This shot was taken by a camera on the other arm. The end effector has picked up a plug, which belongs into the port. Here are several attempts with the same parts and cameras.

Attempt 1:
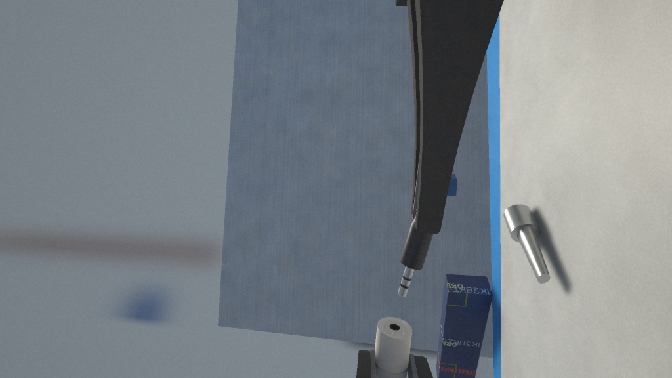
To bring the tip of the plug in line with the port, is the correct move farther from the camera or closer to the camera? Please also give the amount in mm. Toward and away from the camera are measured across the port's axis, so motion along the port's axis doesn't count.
Closer, 4 mm

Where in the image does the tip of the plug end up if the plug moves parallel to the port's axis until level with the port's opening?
(398, 322)

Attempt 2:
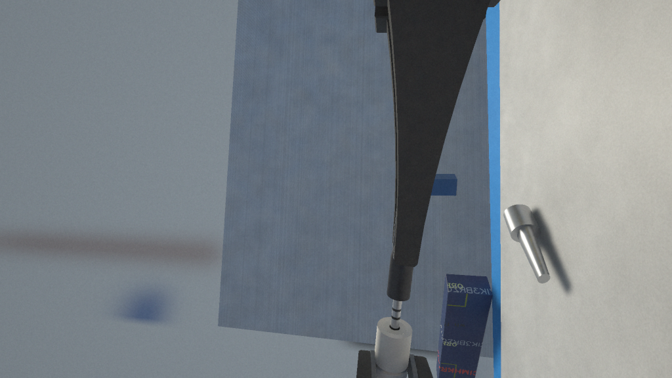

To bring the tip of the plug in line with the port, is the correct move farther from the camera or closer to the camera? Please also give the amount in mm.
0 mm

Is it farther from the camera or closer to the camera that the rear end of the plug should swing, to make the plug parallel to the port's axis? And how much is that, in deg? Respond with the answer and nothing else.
0 degrees

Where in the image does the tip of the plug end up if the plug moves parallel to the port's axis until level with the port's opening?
(394, 327)

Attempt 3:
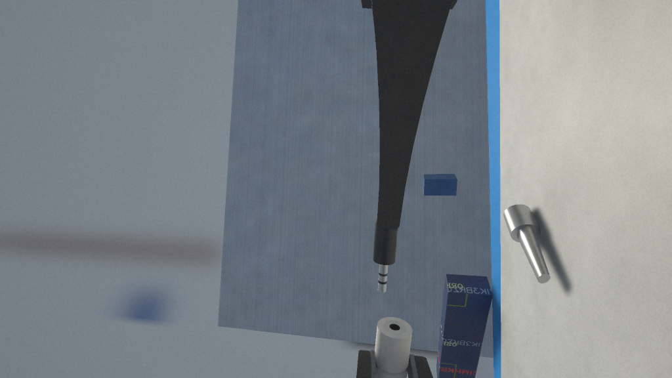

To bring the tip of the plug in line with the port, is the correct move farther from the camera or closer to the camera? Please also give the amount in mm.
Closer, 6 mm

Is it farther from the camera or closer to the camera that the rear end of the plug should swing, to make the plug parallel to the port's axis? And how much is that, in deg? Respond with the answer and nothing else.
Farther, 1 degree

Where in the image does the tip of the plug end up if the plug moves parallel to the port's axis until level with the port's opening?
(379, 315)

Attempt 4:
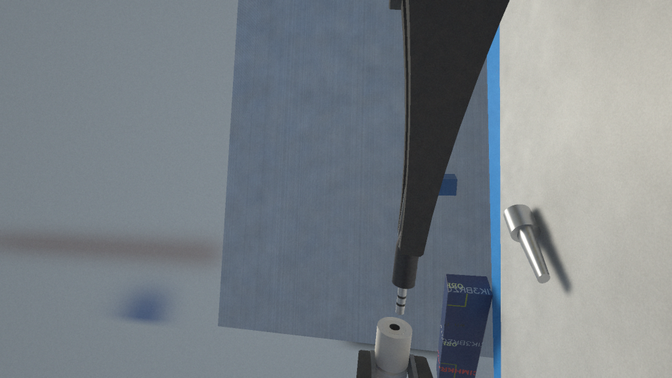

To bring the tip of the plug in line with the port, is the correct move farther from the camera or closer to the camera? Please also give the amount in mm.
Closer, 3 mm

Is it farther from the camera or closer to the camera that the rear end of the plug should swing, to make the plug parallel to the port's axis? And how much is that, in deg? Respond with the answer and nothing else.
Farther, 4 degrees

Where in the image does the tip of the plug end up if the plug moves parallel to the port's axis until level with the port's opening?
(398, 323)

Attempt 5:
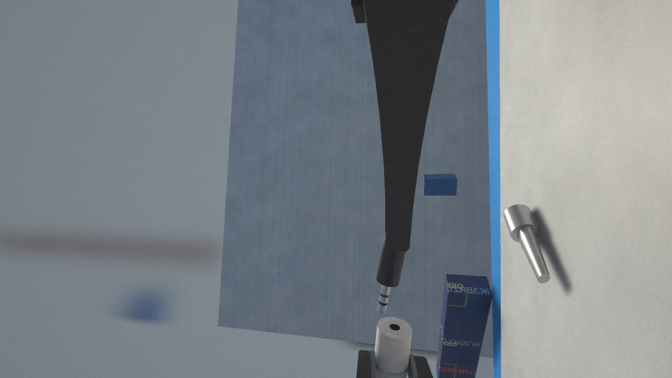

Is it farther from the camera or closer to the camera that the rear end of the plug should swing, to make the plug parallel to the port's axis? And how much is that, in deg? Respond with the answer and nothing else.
Farther, 1 degree

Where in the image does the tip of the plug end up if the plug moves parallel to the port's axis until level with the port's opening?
(379, 324)
